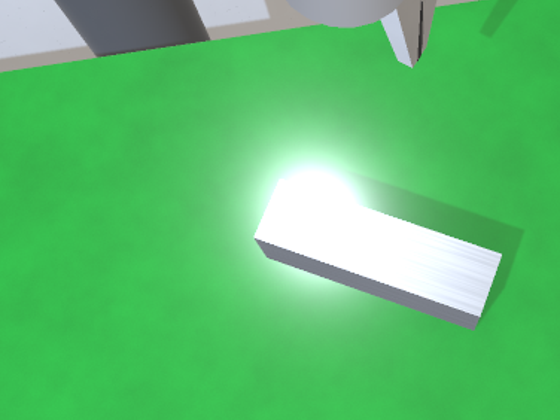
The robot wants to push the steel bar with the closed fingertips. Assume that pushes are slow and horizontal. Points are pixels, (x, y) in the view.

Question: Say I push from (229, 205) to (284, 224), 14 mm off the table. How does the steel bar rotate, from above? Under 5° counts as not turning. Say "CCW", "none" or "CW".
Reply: none
